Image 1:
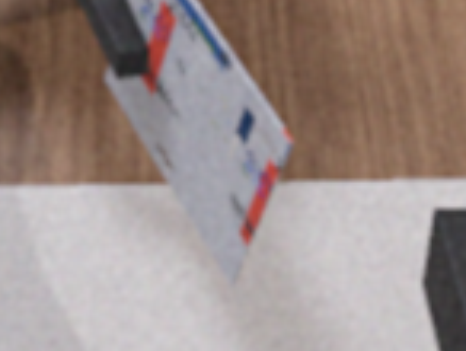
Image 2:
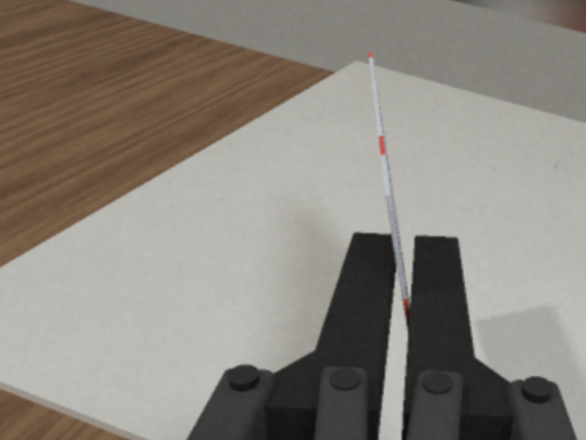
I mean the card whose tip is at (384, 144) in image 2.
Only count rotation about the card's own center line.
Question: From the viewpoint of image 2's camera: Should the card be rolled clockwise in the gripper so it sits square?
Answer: Yes
